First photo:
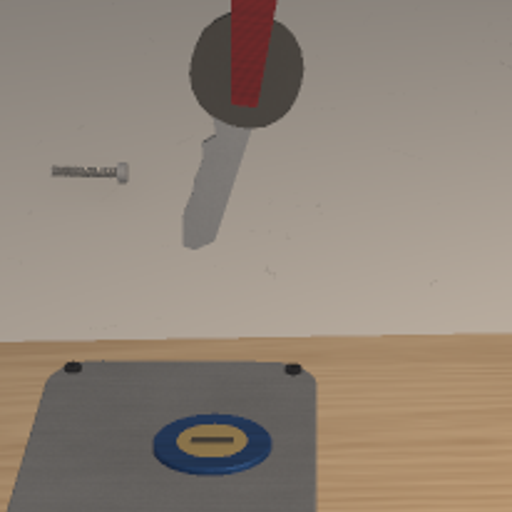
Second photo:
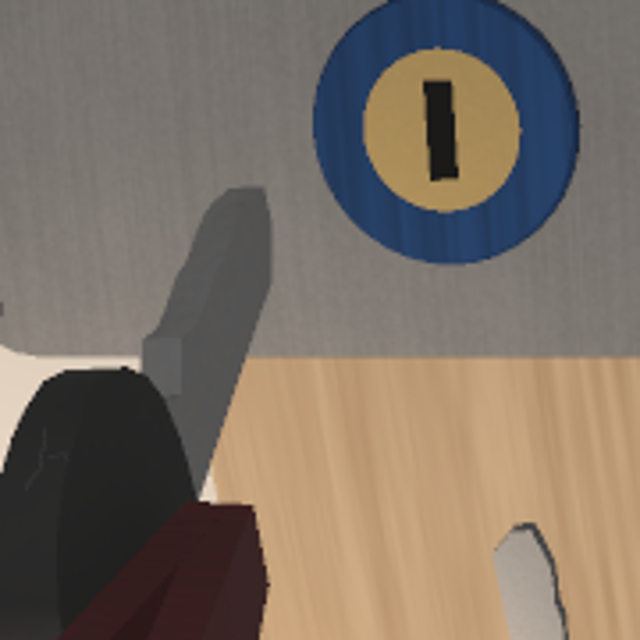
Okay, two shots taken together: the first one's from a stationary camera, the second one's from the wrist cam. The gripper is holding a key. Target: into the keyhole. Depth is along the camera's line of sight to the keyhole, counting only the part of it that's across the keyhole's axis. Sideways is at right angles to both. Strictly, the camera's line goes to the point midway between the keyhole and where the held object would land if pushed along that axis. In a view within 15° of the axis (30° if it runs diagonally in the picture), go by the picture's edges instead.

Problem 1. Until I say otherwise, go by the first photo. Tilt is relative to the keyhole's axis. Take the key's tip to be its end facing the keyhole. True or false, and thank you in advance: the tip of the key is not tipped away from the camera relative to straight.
True
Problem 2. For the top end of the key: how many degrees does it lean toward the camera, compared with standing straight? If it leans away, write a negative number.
-6°
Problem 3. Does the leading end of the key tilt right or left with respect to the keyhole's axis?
Left
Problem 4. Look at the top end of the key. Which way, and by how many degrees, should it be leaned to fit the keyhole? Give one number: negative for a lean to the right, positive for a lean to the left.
+19°
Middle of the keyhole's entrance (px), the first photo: (212,440)
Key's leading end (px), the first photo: (188,246)
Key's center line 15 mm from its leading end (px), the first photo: (211,176)
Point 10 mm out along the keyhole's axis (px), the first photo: (211,398)
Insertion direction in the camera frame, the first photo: [-0.02, 0.88, 0.47]
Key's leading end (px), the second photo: (250,204)
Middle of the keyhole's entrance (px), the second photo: (441,130)
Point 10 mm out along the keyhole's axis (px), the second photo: (407,153)
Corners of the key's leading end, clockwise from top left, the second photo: (228,188), (263,185), (271,219), (236,222)
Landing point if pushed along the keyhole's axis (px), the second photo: (436,90)
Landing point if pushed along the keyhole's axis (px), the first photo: (194,440)
